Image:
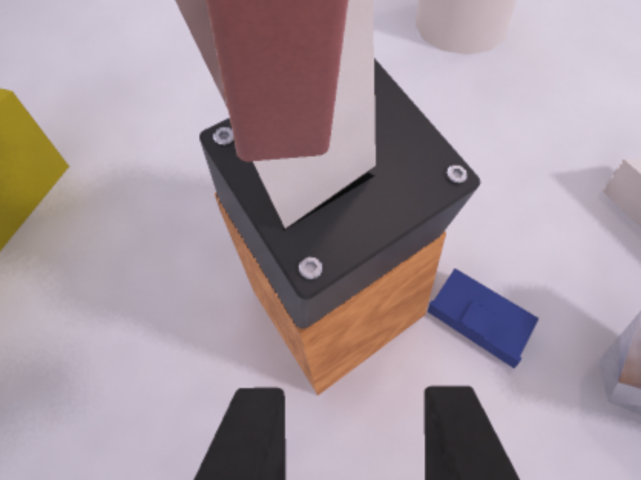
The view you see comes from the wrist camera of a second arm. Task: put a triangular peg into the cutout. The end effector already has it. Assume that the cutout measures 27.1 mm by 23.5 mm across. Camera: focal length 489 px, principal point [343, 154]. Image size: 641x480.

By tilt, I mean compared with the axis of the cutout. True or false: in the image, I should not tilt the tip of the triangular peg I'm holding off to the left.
False
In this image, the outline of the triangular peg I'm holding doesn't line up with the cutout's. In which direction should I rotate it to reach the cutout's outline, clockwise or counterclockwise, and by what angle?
Clockwise, 2°.
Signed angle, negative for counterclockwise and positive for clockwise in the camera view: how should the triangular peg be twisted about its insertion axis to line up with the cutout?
2°
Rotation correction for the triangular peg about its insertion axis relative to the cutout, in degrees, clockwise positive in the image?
+2
